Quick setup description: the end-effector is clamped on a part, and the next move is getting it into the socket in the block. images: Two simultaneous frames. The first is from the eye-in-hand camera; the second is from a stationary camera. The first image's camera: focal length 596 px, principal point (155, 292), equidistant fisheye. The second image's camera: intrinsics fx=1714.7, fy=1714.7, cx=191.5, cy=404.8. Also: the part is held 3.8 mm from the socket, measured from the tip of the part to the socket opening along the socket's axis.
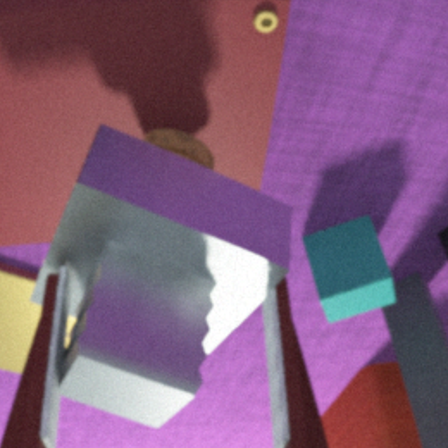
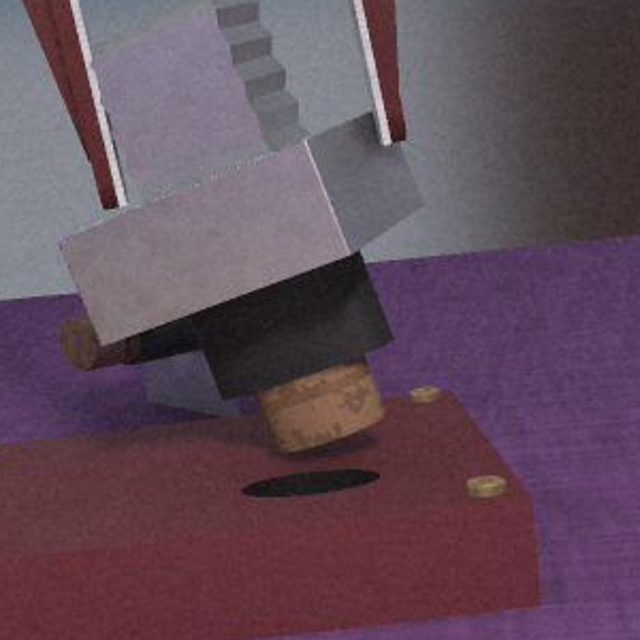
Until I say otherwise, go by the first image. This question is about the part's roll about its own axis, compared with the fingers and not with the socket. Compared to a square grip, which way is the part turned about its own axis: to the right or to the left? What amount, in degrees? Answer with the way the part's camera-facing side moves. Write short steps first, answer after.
Across its tip, its midline runs from (147, 136) to (211, 163)
Square in the fingers, that would run from (144, 146) to (214, 154)
So it's rolled about 22° to the right
Final answer: 22 degrees right
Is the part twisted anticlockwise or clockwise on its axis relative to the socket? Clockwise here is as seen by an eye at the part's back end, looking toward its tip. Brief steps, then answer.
Across its tip, its midline runs from (147, 136) to (211, 163)
Matched to the socket, that would run from (144, 146) to (214, 154)
So it's rolled about 22° clockwise
Final answer: Clockwise
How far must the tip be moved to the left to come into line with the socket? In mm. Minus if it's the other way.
6.7
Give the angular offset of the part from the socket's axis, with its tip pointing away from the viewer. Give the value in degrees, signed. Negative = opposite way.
5
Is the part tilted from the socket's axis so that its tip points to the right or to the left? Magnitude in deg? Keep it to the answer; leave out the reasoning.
15 degrees right
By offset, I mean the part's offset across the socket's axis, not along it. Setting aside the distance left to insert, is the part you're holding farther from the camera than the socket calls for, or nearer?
Nearer
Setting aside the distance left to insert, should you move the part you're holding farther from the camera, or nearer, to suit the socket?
Farther
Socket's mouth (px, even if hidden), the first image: (159, 182)
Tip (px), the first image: (179, 149)
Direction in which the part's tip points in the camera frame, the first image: [0.18, -0.79, 0.59]
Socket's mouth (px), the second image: (310, 483)
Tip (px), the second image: (332, 433)
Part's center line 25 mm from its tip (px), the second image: (274, 290)
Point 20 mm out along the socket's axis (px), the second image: (295, 355)
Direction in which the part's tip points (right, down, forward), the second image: [0.38, 0.92, 0.13]
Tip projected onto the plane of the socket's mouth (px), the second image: (334, 456)
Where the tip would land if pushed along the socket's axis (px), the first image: (178, 140)
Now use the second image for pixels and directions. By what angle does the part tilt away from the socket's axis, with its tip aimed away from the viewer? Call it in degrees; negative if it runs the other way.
-2
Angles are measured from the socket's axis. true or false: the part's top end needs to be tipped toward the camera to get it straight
true
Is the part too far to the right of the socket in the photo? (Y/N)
Y
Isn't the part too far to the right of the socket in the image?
Yes
